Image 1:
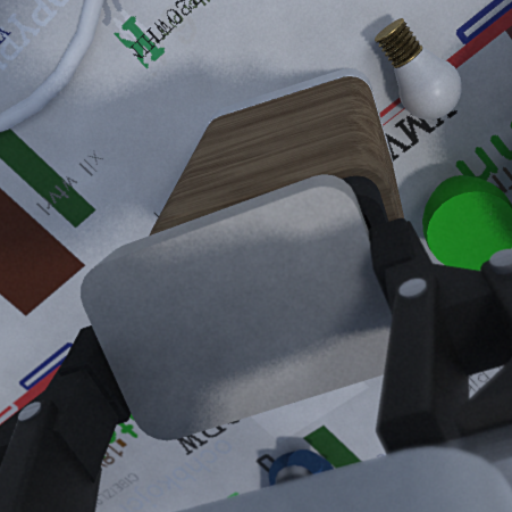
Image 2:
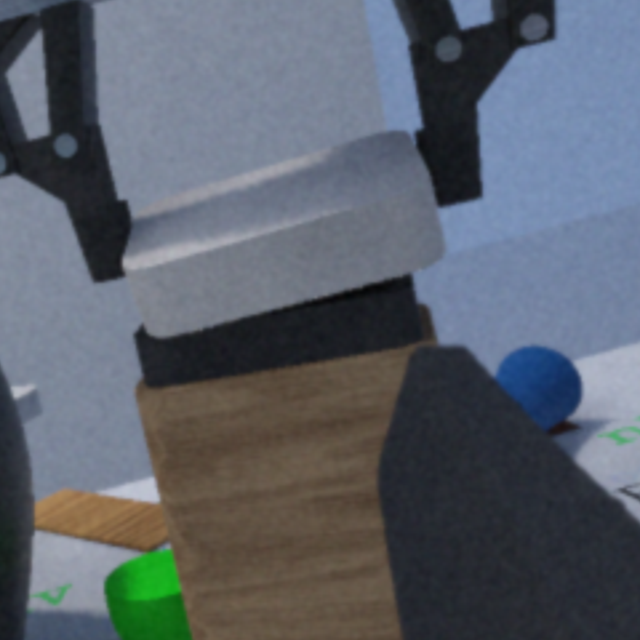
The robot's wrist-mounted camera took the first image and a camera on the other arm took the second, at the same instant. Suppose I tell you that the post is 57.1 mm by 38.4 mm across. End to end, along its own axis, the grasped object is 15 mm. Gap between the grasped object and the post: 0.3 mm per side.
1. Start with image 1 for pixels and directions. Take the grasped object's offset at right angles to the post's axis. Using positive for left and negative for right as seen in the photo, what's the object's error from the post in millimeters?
+6.8 mm
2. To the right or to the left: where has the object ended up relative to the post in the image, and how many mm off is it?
To the left, 6.8 mm
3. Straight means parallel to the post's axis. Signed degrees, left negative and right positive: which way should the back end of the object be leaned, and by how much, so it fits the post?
+3°
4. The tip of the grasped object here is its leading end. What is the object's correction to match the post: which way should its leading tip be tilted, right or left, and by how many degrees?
Left, 3 degrees
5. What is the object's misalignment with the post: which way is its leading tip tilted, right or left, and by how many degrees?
Right, 3 degrees
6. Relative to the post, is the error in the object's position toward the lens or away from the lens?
Toward the lens
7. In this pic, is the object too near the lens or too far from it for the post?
Too near
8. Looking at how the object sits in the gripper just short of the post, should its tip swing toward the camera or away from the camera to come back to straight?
Its tip should swing 13° toward the camera.
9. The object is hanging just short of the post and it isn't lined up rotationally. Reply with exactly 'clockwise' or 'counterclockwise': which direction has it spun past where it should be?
counterclockwise
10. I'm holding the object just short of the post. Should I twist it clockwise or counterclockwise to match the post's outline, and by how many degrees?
Clockwise, 3 degrees.
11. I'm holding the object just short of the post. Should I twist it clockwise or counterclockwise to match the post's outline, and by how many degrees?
Clockwise, 3 degrees.
